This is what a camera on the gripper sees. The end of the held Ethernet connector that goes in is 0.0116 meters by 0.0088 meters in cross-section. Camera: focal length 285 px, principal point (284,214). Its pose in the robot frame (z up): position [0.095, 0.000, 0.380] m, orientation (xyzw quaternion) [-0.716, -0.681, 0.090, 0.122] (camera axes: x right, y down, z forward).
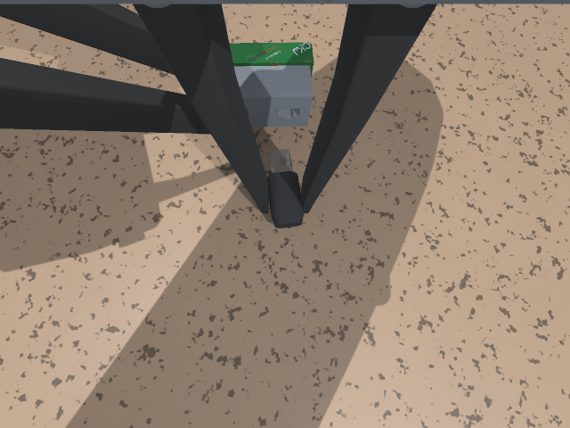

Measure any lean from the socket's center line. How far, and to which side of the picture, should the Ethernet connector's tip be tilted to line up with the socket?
4° to the right

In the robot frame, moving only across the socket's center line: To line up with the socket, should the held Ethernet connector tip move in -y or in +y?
+y

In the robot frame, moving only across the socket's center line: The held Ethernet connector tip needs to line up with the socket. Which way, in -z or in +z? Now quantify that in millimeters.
+z, 7 mm

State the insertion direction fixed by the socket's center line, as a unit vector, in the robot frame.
[-1.00, 0.00, 0.00]

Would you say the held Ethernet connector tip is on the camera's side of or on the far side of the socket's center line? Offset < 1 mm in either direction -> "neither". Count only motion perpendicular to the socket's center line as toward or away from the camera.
Far side

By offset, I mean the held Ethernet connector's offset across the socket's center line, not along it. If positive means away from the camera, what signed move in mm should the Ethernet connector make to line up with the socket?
-6 mm

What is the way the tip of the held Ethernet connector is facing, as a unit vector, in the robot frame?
[-1.00, -0.07, 0.04]

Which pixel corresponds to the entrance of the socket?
(288,112)

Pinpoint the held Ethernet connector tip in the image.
(279,152)

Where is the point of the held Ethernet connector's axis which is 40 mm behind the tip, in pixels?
(287,219)

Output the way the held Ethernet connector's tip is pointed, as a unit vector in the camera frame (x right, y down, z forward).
[-0.12, -0.96, 0.26]

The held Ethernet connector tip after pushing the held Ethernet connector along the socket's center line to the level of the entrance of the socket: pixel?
(277,120)

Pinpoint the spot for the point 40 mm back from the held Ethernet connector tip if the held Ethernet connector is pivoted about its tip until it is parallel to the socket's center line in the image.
(282,218)

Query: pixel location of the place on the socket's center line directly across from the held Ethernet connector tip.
(291,145)

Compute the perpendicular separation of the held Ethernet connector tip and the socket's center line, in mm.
9 mm
